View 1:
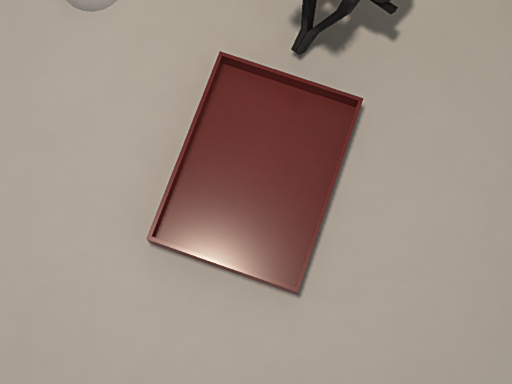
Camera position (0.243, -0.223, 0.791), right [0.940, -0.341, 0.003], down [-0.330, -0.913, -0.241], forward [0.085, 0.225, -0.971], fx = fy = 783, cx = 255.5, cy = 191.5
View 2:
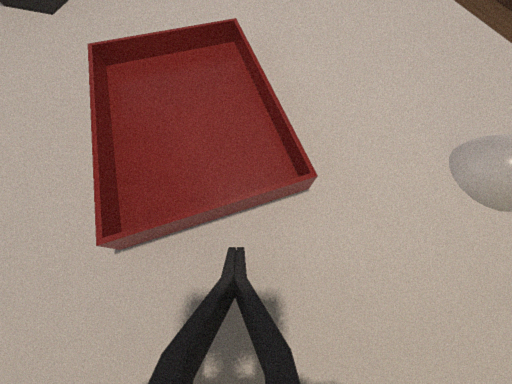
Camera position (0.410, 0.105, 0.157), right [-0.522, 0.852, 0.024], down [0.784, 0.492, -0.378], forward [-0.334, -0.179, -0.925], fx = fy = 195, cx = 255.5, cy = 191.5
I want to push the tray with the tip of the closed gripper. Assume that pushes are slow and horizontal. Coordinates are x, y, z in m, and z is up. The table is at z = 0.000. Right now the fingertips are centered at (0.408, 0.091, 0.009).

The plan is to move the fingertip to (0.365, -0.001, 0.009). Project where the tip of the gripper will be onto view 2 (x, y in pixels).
(176, 156)

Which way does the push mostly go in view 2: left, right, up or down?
up

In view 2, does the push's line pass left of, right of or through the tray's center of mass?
Left of it

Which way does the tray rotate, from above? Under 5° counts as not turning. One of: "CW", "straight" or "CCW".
CW
